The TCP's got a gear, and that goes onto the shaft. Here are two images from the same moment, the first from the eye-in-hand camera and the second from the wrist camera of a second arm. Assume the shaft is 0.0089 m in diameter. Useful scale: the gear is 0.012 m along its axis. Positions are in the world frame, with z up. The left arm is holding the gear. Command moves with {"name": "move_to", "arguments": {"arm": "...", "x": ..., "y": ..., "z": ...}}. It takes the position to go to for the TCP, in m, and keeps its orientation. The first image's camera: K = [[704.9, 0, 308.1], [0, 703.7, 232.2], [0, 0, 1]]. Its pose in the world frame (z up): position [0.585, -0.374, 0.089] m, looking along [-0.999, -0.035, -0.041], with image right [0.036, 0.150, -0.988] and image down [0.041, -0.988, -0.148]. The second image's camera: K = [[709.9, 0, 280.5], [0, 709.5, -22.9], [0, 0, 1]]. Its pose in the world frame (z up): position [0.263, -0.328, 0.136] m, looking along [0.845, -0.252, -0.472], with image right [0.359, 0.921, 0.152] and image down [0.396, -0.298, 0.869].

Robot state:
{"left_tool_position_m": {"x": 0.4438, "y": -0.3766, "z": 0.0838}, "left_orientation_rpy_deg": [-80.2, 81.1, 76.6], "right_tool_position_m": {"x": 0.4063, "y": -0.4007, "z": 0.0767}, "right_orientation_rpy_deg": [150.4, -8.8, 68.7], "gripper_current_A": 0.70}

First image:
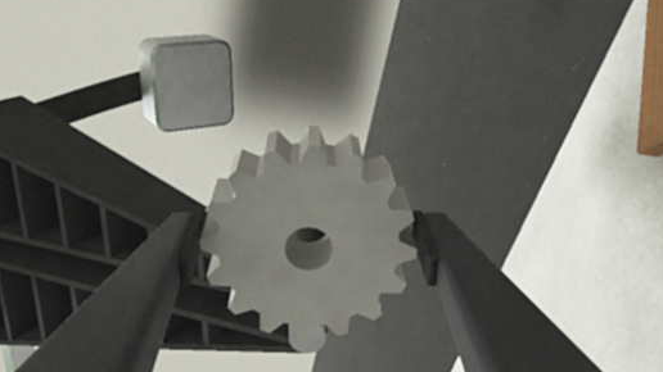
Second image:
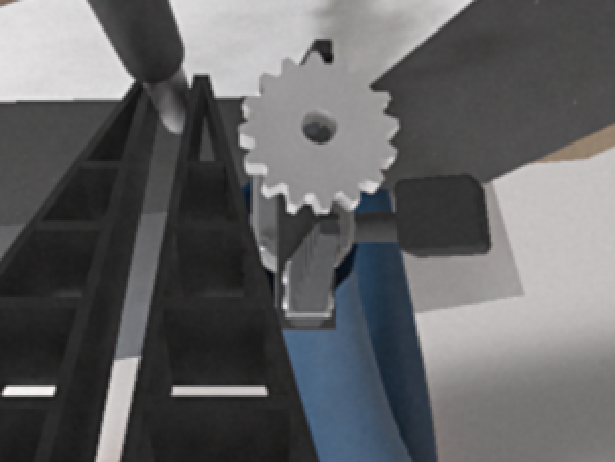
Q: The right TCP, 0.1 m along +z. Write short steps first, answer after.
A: Now at {"x": 0.4063, "y": -0.4007, "z": 0.0767}
Move by {"x": 0.0000, "y": 0.0000, "z": 0.1000}
x: 0.4063 + 0.0000 = 0.4063
y: -0.4007 + 0.0000 = -0.4007
z: 0.0767 + 0.1000 = 0.1767
Answer: {"name": "move_to", "arguments": {"arm": "right", "x": 0.4063, "y": -0.4007, "z": 0.1767}}
